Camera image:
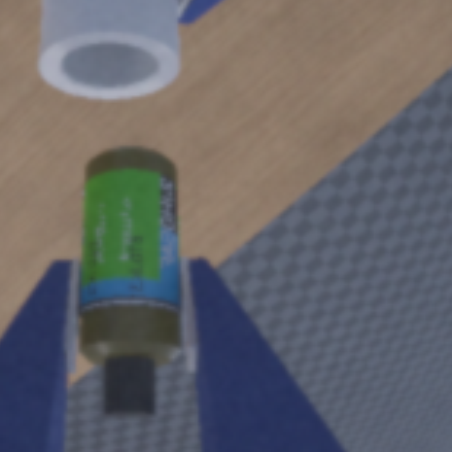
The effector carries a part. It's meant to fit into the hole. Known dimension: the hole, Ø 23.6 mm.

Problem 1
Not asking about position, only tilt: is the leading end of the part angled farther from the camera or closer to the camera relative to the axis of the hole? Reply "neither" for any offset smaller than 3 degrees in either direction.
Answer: Farther
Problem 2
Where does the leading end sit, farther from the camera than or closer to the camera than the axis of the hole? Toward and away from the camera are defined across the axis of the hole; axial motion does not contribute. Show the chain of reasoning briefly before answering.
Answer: Leading end at [130, 163], hole at [109, 68]
Gap along the axis ≈ 23.1 mm
Pushed straight in, it lands at [130, 78]
Its miss has a component of 10.0 px farther from the camera
Scale that way ≈ 1.87 px/mm
Offset = 10.0 / 1.87 = 5.3 mm
Final answer: Farther
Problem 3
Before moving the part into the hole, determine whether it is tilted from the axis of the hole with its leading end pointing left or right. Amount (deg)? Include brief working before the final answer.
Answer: Leading end at [130, 163]
50 mm back along its center line: [129, 371]
If it were straight, that would be at [132, 374]
The difference has a component of 3.5 px left
At about 4.55 px/mm, that's 3.5 / 4.55 = 0.8 mm
Its tail end leans asin(0.8 / 50) = 1° that way, so its leading end points right
Final answer: Right, 1 degree
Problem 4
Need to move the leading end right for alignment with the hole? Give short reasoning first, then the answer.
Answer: Leading end at [130, 163], hole at [109, 68]
Gap along the axis ≈ 23.1 mm
Pushed straight in, it lands at [130, 78]
Its miss has a component of 21.1 px right
Scale that way ≈ 4.03 px/mm
Offset = 21.1 / 4.03 = 5.2 mm
Final answer: No
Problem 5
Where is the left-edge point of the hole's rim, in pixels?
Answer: [61, 68]
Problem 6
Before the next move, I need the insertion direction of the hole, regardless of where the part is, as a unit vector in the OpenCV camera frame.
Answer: [-0.01, -0.96, 0.27]
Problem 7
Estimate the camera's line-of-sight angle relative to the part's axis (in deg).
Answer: 63 degrees
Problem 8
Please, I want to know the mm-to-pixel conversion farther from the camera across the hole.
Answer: 1.9
